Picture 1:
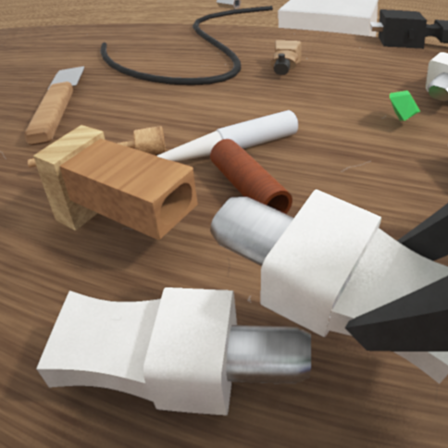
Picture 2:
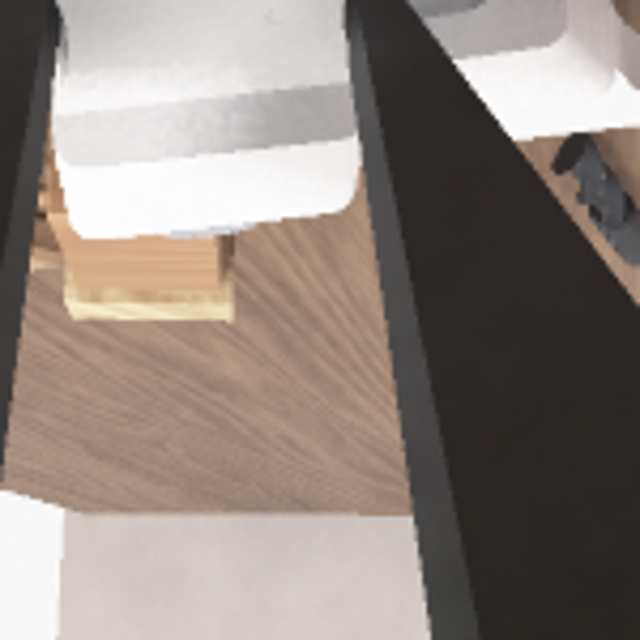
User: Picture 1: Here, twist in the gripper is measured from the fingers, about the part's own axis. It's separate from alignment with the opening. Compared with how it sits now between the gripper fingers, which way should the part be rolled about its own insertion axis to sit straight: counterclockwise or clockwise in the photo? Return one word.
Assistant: clockwise

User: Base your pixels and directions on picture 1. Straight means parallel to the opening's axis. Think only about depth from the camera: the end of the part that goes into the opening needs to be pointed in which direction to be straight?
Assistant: Away from the camera

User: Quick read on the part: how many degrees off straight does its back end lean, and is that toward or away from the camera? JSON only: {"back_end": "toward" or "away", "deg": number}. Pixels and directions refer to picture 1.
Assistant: {"back_end": "away", "deg": 4}

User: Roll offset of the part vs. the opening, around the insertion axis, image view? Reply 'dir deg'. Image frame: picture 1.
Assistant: ccw 8

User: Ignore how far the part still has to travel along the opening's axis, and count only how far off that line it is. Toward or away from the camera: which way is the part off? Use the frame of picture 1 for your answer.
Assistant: Toward the camera

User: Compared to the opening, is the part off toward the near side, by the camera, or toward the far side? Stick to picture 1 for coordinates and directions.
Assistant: Toward the near side, 17.0 mm.

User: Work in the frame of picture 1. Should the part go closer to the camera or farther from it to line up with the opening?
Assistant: Farther

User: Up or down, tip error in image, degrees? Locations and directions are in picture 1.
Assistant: Up 5°

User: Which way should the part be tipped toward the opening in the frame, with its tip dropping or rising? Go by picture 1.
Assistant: dropping

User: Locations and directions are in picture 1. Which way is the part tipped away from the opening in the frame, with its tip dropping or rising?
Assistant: rising

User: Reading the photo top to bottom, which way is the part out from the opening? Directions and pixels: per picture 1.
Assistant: Toward the top

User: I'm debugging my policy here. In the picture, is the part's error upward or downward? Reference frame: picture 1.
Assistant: Upward
